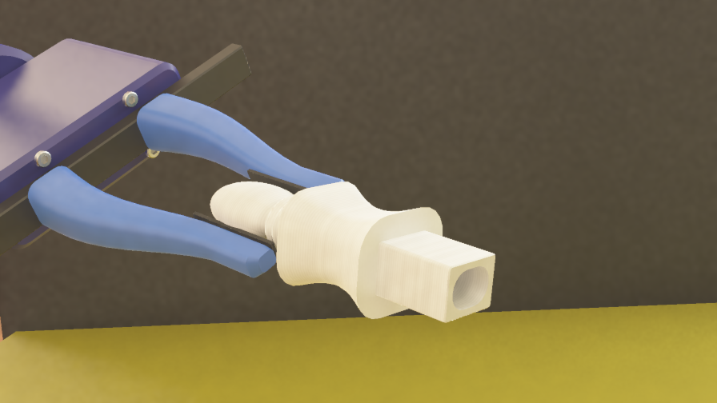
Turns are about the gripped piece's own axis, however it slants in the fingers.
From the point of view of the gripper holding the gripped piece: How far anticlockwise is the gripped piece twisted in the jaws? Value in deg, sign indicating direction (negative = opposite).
27
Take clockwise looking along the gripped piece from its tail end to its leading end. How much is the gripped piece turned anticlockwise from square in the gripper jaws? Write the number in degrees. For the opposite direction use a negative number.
27
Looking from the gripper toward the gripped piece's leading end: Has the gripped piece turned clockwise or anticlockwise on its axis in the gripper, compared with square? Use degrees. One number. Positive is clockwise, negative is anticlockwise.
-27
